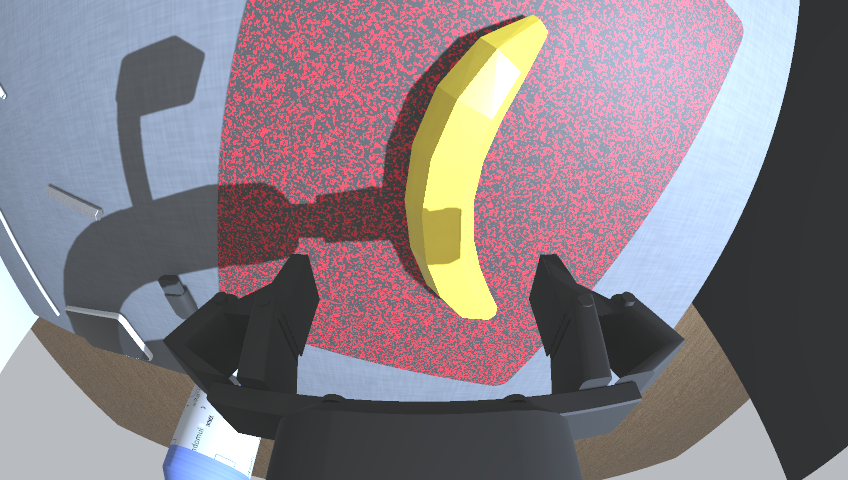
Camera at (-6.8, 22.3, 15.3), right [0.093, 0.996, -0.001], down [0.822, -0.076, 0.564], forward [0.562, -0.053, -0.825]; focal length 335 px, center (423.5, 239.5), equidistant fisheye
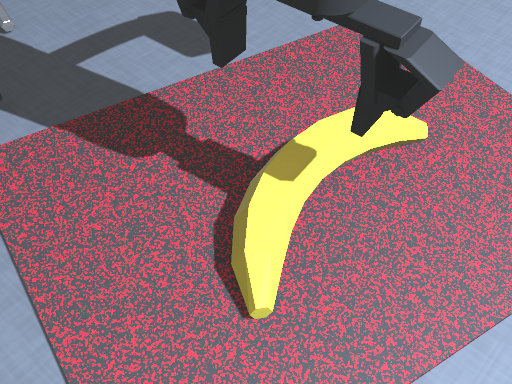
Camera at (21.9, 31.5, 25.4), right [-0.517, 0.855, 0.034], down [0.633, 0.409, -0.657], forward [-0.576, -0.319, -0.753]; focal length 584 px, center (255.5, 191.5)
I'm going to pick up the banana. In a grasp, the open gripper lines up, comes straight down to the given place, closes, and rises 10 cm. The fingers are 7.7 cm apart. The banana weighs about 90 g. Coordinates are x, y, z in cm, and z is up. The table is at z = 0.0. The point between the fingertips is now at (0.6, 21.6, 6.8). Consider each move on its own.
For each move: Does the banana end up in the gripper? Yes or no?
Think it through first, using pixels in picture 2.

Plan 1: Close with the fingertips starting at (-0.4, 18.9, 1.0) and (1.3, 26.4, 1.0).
Open fingertips: (255, 138) and (356, 208)
Their height above the table: 1.0 cm
Way in: clear.
The fingers overlap it by 1.8 cm from their tips.
Width at the pads: 3.3 cm
Once gripped, the pads press on it about 5° from head-on.
Weight: about 90 g
Center of mass: (311, 174), 0.9 cm horizontally from the middle of where it's gripped
The pads can hold that.
Answer: Yes

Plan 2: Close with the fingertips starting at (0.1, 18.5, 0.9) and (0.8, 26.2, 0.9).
Open fingertips: (246, 142) and (357, 202)
Their height above the table: 0.9 cm
Way in: clear.
The fingers overlap it by 1.9 cm from their tips.
Width at the pads: 3.3 cm
Once gripped, the pads press on it head-on.
Weight: about 90 g
Center of mass: (311, 174), 0.9 cm horizontally from the middle of where it's gripped
The pads can hold that.
Answer: Yes

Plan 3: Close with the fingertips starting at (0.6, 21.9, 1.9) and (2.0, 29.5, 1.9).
Open fingertips: (292, 159) and (409, 233)
Their height above the table: 1.9 cm
Way in: a finger hits the banana at (295, 145).
Answer: No

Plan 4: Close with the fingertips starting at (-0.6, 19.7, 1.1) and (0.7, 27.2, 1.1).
Open fingertips: (268, 139) and (375, 207)
Their height above the table: 1.1 cm
Way in: clear.
The fingers overlap it by 1.7 cm from their tips.
Width at the pads: 3.3 cm
Once gripped, the pads press on it head-on.
Weight: about 90 g
Center of mass: (311, 174), 1.0 cm horizontally from the middle of where it's gripped
The pads can hold that.
Answer: Yes
